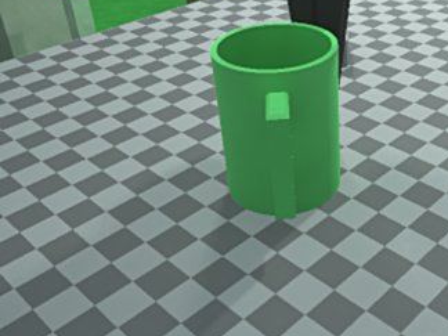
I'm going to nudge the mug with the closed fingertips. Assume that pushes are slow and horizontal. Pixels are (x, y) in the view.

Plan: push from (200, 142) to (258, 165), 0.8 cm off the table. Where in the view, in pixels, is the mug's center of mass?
(281, 130)

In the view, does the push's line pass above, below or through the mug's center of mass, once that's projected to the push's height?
Through it

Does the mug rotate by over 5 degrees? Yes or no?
No
